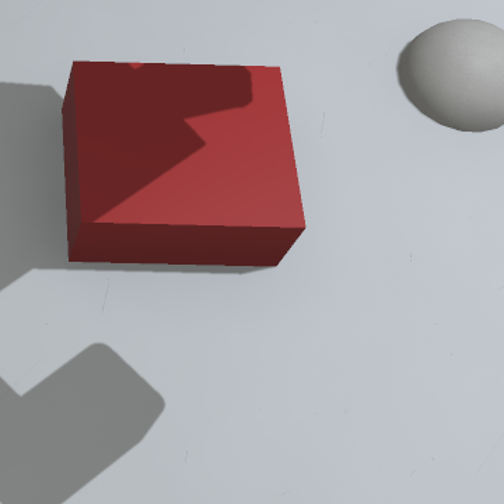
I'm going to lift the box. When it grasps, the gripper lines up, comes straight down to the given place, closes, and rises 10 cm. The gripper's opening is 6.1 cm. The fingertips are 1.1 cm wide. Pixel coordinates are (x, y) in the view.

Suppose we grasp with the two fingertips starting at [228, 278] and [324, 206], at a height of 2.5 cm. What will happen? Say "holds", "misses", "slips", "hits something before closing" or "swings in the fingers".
slips
